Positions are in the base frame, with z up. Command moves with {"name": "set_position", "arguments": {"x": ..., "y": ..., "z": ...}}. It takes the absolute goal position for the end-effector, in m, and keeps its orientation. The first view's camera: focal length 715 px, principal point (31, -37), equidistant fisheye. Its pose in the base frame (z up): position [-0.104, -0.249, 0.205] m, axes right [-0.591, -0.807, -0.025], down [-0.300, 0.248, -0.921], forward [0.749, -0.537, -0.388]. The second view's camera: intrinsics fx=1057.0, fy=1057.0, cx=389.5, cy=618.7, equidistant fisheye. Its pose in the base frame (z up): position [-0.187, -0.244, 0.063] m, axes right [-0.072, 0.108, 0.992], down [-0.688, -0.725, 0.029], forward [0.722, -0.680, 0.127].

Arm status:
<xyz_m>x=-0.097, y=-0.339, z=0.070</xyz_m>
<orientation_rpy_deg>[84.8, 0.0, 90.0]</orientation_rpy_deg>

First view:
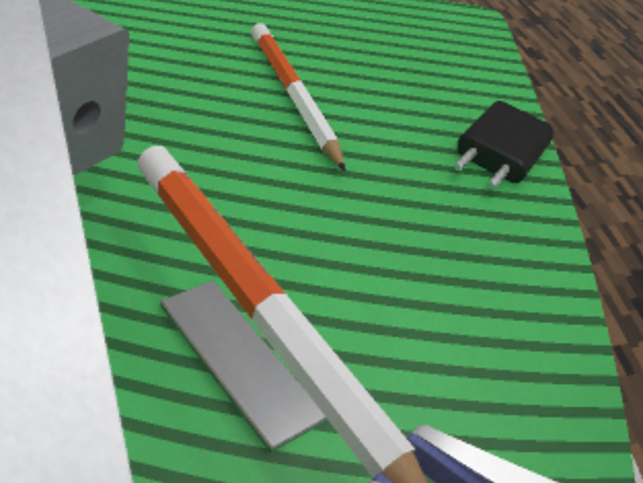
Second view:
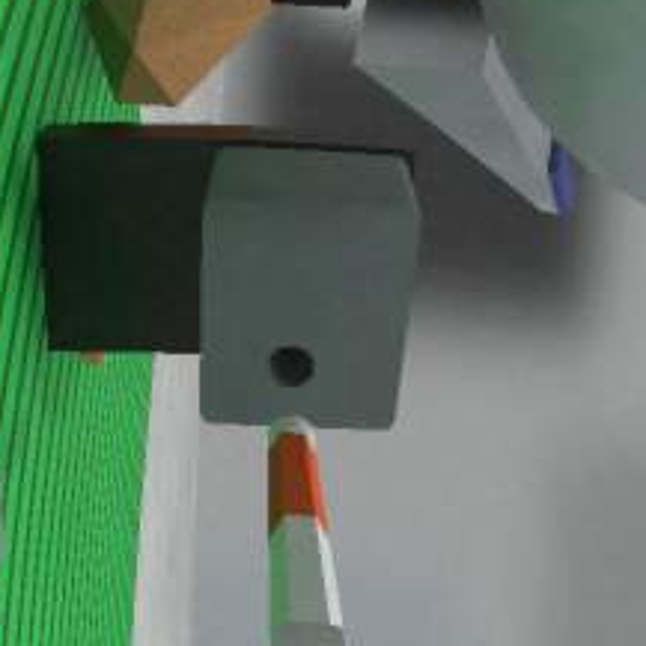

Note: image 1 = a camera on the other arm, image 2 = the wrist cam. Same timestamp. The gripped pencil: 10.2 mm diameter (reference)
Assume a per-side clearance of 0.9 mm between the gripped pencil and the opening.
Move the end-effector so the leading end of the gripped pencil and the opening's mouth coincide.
{"name": "set_position", "arguments": {"x": -0.068, "y": -0.338, "z": 0.070}}
